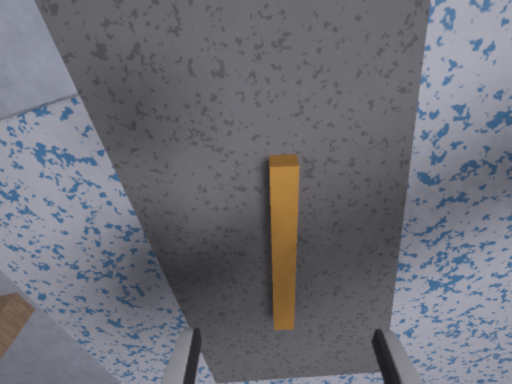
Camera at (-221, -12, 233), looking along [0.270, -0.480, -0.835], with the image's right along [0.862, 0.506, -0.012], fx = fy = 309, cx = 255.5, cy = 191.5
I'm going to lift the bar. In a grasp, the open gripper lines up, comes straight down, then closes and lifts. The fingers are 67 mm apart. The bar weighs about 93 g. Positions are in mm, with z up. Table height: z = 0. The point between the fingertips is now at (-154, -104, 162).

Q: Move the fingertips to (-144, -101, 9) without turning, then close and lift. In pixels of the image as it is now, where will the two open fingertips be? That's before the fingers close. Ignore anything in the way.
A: (244, 160) and (327, 159)

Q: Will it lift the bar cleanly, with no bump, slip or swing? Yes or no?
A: Yes

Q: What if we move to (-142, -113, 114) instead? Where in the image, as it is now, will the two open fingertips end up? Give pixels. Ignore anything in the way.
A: (227, 267) and (350, 267)

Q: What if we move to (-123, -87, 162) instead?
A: (290, 336) and (462, 337)
